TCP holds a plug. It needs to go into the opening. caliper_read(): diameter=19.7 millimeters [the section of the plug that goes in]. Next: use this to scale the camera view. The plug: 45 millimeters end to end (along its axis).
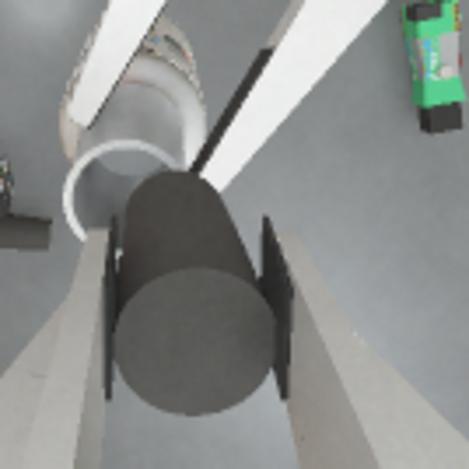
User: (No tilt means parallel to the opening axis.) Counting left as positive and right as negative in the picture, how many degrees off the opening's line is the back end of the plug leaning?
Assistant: -1.9°

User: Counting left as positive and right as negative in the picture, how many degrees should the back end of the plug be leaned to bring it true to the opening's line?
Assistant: 1.9°

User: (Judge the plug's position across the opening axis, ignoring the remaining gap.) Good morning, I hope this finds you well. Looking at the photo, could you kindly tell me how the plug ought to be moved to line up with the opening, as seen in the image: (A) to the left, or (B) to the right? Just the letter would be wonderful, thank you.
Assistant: A

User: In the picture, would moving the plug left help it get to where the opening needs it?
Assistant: Yes

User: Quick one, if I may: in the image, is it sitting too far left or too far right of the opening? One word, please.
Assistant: right
